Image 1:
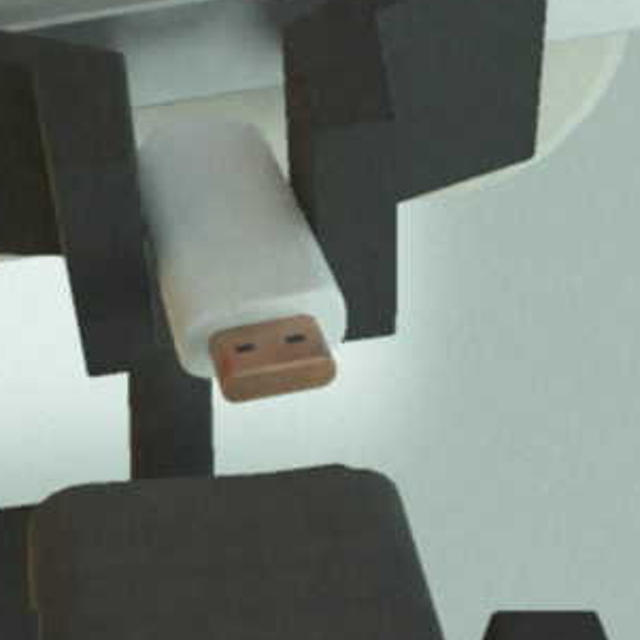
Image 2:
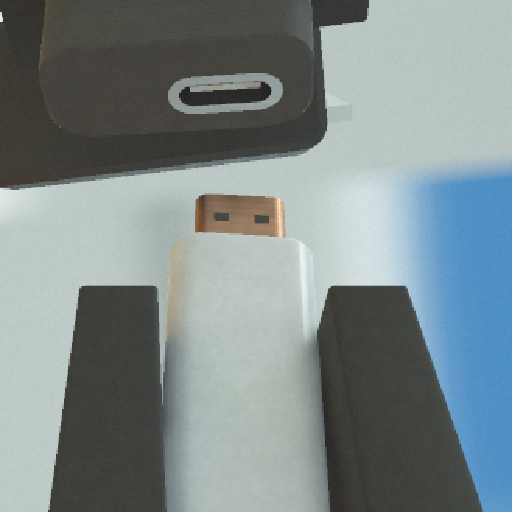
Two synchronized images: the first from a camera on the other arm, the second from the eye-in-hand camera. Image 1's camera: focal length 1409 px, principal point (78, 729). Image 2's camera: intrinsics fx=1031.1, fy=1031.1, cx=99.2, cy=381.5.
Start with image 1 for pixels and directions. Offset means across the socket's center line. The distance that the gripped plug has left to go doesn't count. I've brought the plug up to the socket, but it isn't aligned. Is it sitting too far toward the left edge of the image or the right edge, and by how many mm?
The right edge, 2.4 mm
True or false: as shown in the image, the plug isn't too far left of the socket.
True
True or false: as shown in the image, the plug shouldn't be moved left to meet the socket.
False
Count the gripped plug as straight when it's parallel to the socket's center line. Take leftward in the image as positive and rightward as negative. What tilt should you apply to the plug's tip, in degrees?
3°
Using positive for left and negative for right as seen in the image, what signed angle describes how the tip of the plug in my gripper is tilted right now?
-3°
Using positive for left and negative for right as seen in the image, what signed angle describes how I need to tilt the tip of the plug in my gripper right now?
3°
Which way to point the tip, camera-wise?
Away from the camera.
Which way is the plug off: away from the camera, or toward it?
toward
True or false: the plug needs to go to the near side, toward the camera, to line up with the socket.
False
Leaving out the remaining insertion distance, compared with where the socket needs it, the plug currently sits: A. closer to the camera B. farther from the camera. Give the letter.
A
